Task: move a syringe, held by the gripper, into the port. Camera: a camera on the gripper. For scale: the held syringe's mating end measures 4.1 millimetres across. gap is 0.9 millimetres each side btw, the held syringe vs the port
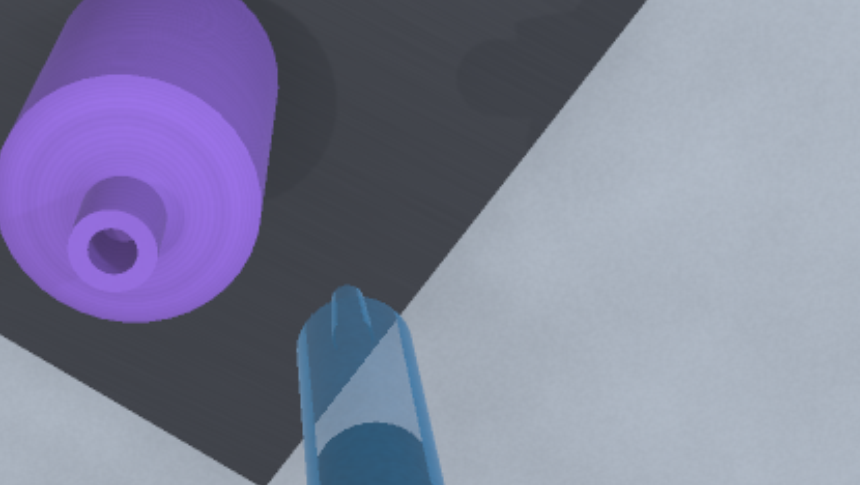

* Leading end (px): [347, 300]
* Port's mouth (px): [112, 251]
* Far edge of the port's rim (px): [109, 273]
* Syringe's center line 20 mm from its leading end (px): [360, 384]
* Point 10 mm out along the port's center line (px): [101, 288]
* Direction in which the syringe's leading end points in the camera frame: [-0.07, -0.39, 0.92]
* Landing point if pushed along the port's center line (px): [349, 198]
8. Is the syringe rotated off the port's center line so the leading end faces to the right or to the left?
Left
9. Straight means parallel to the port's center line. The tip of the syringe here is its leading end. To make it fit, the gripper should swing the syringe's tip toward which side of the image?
Right
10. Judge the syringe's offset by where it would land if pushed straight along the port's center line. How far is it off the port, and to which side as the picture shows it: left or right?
26 mm to the right
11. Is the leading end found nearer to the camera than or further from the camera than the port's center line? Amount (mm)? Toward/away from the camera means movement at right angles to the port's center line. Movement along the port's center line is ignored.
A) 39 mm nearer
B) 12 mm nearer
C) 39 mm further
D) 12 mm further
B
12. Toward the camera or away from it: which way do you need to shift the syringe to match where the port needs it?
Away
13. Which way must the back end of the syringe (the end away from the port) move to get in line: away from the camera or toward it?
Away from the camera
